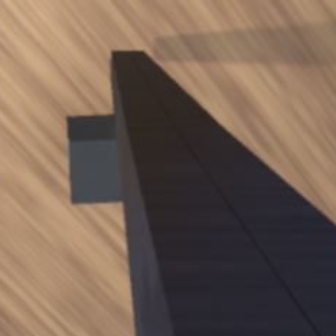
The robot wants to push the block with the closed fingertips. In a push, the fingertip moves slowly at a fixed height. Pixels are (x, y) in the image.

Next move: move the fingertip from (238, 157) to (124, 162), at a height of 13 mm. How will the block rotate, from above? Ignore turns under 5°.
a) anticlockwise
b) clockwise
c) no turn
c
